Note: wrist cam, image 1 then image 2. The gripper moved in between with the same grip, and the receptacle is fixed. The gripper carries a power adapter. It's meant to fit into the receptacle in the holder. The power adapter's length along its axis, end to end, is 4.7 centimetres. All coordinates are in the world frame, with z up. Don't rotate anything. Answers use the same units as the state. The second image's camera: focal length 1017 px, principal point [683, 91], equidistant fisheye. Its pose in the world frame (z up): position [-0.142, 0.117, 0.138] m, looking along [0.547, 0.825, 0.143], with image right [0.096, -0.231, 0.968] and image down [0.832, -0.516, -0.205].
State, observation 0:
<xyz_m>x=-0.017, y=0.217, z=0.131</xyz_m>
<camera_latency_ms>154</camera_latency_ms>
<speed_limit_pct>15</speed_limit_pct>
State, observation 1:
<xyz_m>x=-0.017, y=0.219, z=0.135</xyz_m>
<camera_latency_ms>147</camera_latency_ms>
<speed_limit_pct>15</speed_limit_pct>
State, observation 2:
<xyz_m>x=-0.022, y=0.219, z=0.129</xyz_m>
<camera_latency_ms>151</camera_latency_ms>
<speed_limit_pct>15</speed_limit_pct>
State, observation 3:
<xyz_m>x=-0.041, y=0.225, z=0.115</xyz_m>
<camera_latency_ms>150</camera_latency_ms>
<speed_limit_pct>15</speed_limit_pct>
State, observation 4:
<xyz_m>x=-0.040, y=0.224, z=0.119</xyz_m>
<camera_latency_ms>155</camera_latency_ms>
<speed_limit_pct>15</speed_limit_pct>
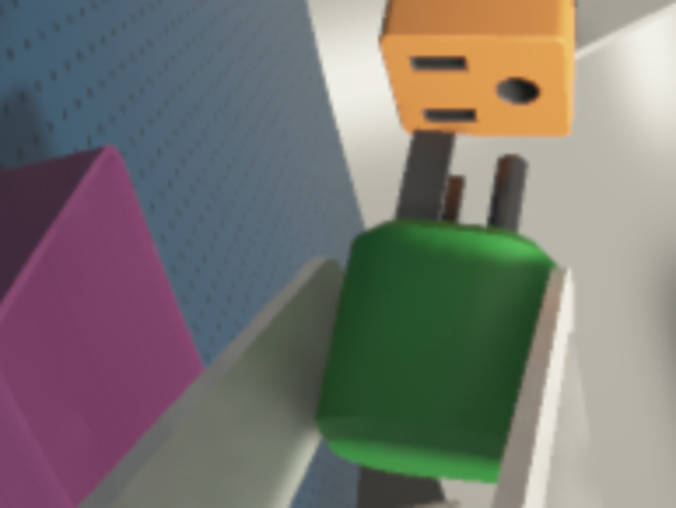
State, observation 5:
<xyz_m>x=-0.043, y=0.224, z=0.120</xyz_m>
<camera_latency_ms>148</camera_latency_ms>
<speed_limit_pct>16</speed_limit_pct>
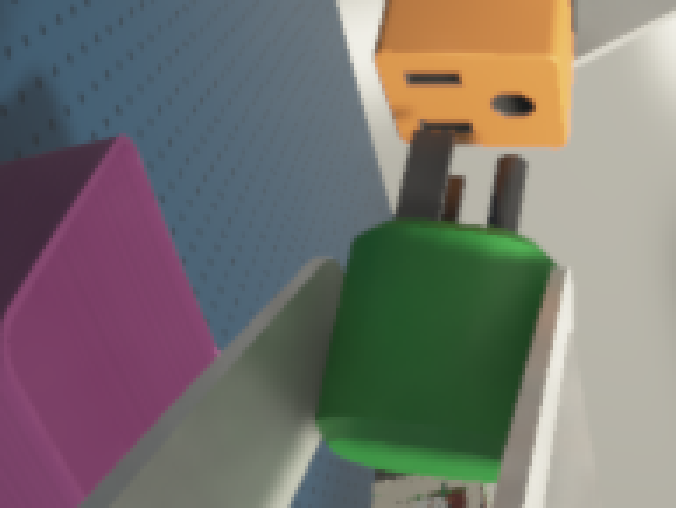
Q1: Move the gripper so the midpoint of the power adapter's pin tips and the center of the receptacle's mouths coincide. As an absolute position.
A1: x=-0.051, y=0.226, z=0.122

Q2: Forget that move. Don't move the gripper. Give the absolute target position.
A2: x=-0.043, y=0.224, z=0.120
